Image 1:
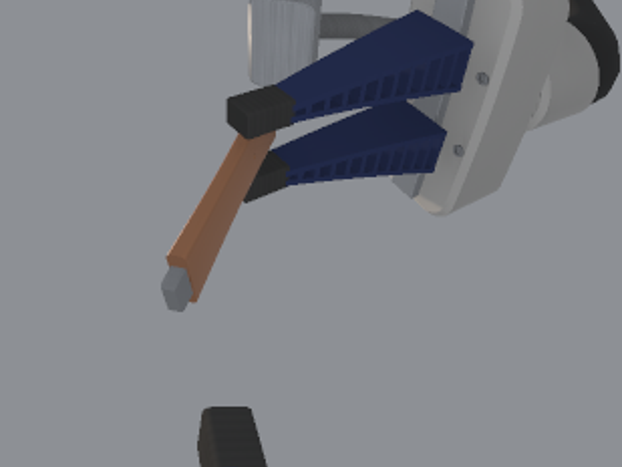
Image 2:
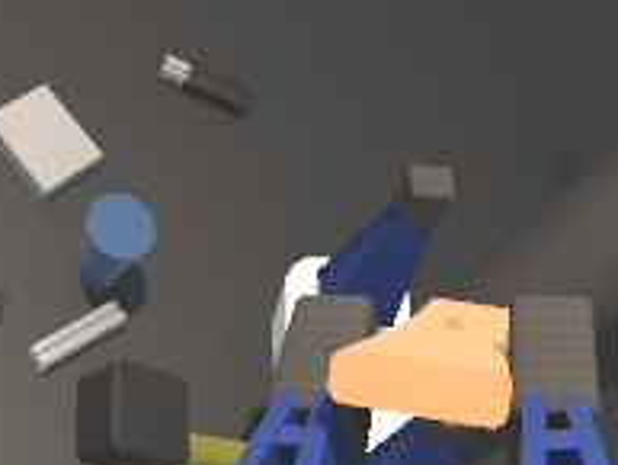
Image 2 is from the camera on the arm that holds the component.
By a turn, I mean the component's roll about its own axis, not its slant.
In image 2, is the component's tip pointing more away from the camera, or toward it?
Away
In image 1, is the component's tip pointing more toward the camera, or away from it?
Toward
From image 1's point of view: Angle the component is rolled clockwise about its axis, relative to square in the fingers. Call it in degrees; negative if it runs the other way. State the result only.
-9
